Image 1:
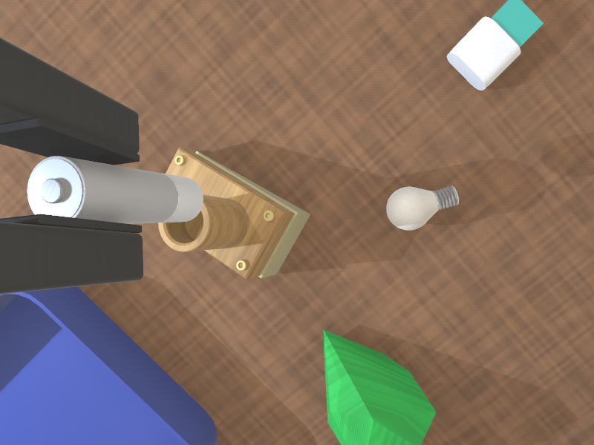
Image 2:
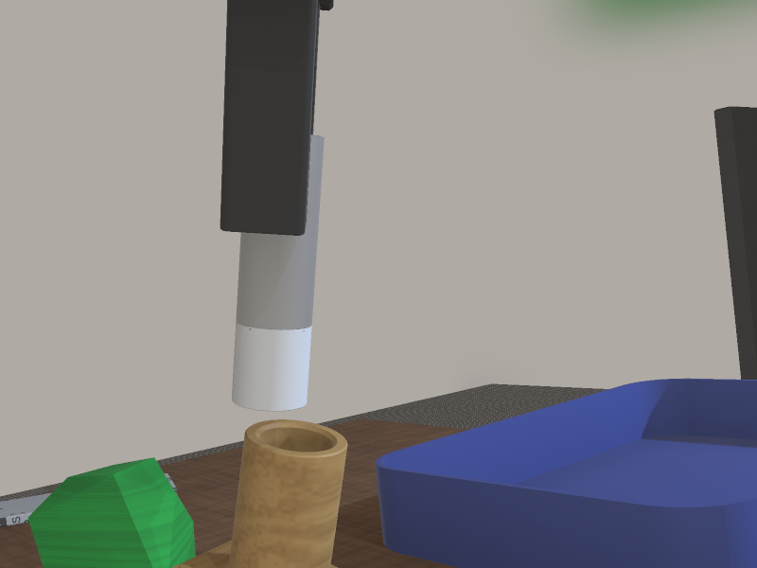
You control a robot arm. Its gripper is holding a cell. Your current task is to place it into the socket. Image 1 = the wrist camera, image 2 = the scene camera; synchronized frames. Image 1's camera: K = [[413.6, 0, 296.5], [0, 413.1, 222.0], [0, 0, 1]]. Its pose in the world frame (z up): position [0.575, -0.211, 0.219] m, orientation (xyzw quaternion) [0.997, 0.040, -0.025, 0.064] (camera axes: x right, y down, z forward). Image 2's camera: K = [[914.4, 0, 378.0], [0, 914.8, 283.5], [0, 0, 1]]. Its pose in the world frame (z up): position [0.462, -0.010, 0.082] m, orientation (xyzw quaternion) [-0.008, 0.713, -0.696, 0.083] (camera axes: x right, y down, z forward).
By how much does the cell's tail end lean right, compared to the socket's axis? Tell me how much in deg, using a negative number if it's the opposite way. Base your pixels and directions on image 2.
-4

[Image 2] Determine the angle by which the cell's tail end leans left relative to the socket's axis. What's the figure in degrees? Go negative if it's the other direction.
4

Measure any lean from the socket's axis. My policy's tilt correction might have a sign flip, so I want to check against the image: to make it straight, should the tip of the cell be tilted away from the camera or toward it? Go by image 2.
The tip should be tilted away from the camera.

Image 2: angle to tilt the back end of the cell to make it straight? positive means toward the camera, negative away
+3°

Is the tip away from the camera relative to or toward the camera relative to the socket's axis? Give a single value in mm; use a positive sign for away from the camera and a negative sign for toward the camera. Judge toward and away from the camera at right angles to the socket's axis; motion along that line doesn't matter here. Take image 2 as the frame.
-8.2

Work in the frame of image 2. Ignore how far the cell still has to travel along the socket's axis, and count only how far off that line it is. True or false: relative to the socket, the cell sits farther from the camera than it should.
False

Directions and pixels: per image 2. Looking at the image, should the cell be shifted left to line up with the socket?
No

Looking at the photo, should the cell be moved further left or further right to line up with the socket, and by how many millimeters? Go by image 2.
Further right, 7.9 mm
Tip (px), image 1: [183, 199]
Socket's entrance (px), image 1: [183, 221]
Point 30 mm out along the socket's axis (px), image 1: [137, 220]
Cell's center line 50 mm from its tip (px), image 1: [96, 193]
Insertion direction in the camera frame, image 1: [0.30, 0.02, 0.95]
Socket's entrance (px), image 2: [296, 436]
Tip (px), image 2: [269, 402]
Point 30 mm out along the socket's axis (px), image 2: [311, 323]
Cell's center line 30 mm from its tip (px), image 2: [276, 280]
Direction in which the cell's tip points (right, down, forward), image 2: [-0.07, 0.99, 0.13]
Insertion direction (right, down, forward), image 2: [-0.14, 0.98, 0.17]
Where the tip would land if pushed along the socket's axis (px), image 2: [264, 444]
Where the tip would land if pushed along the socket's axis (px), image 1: [197, 201]

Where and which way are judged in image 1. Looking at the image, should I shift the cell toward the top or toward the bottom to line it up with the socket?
Shift it toward the bottom of the image.

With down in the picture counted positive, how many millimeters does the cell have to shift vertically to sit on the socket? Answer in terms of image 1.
9.5 mm
